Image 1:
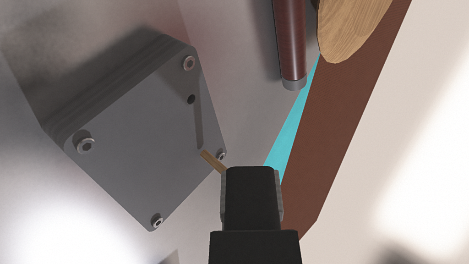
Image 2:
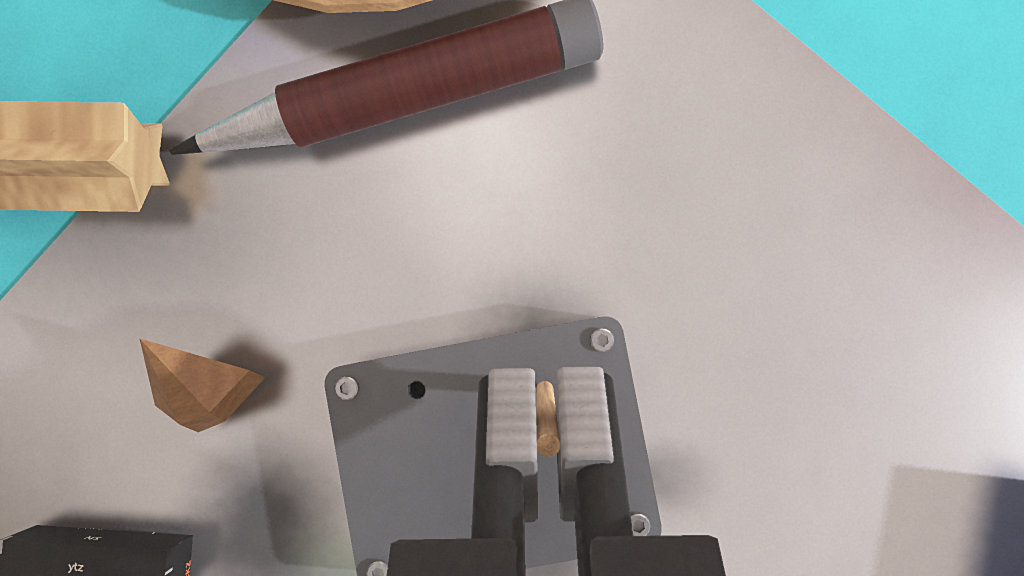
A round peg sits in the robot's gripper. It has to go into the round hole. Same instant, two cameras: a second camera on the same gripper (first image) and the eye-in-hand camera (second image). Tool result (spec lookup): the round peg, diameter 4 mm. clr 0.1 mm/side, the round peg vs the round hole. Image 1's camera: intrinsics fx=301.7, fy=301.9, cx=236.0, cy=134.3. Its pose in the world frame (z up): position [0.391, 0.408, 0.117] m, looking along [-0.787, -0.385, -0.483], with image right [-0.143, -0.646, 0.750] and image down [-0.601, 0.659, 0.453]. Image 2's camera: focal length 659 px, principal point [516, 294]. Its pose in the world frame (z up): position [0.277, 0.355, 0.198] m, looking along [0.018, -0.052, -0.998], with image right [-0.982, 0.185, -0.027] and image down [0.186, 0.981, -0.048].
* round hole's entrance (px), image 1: [191, 99]
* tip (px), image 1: [203, 153]
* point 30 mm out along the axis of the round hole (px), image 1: [249, 133]
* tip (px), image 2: [544, 389]
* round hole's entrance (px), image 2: [416, 390]
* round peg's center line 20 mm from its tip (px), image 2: [546, 409]
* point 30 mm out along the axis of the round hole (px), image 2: [388, 405]
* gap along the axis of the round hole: 2 mm
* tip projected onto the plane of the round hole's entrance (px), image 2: [544, 388]
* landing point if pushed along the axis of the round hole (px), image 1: [200, 151]
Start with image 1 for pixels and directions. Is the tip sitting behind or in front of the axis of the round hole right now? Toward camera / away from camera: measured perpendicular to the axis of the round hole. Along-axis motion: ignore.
behind
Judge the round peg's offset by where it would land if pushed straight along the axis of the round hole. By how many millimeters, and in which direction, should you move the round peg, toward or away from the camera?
26 mm toward the camera
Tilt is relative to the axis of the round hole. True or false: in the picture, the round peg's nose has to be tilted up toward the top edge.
False
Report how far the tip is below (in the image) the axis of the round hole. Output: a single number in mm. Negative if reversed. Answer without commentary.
17
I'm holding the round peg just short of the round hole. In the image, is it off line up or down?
down
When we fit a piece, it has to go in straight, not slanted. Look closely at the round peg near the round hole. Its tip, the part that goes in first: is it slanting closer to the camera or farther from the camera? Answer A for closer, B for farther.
B
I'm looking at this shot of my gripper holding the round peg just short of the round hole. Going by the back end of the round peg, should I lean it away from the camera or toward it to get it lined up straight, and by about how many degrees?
Away from the camera, 4°
